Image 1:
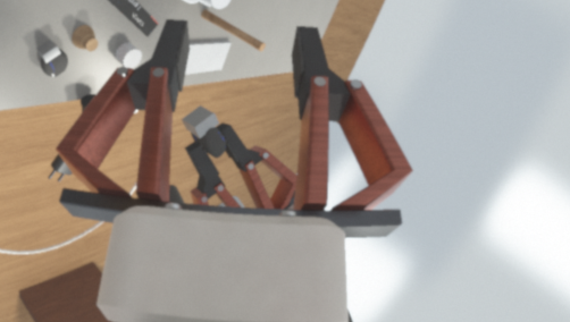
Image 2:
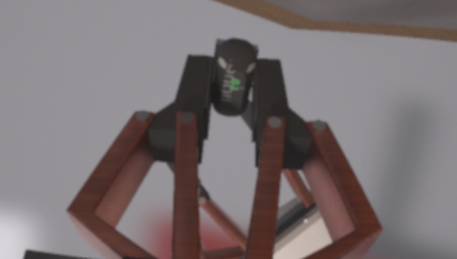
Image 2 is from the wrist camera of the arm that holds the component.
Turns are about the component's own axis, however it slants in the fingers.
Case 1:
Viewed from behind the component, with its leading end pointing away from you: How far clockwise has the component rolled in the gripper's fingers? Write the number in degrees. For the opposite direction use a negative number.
6
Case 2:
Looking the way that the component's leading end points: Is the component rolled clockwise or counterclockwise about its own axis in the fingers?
Clockwise
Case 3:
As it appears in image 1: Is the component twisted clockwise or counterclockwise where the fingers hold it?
Counterclockwise
